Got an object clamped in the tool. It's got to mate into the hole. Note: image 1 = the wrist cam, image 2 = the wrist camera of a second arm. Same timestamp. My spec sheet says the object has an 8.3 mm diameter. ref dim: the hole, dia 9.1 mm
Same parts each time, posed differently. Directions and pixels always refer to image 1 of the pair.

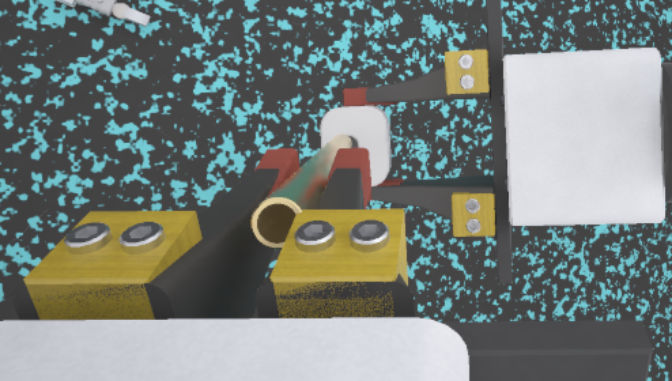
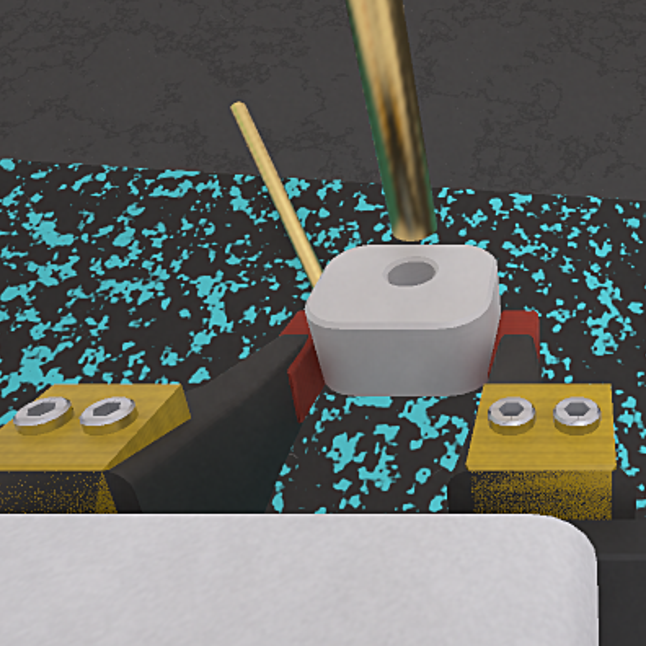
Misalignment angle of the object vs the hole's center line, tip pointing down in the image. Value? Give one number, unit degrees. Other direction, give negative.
0
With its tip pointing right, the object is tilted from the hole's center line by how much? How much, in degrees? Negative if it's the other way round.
-4
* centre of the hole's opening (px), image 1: [347, 146]
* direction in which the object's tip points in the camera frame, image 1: [-0.12, -0.05, 0.99]

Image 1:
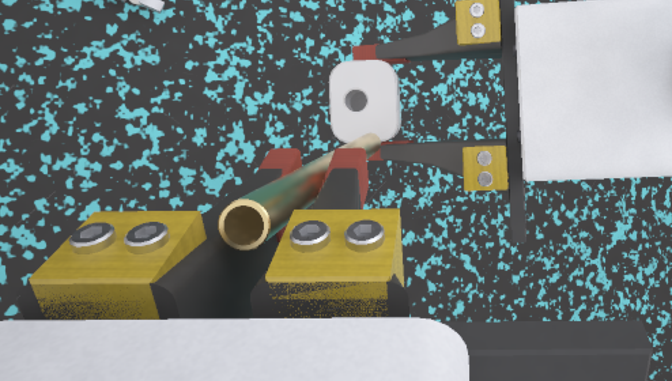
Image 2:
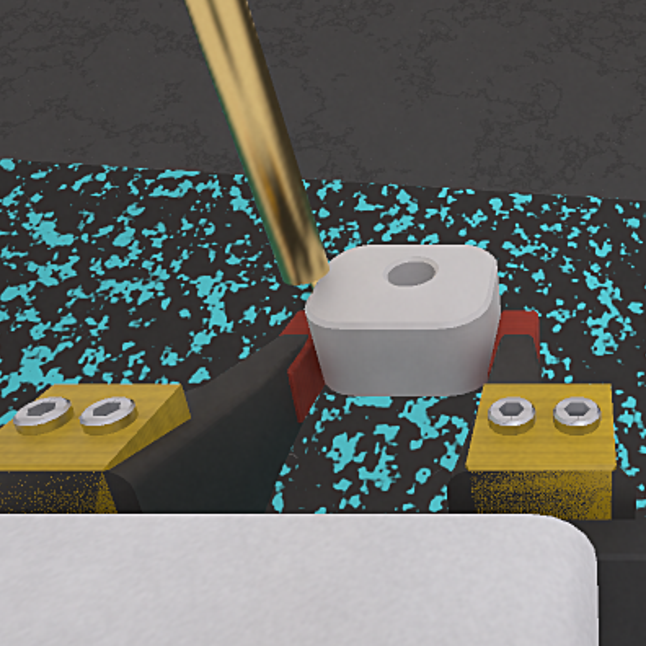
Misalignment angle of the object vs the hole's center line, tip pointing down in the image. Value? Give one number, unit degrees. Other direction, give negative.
-4
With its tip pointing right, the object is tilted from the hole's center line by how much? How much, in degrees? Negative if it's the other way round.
2
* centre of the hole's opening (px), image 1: [355, 100]
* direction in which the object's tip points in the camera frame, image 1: [0.00, -0.05, 1.00]
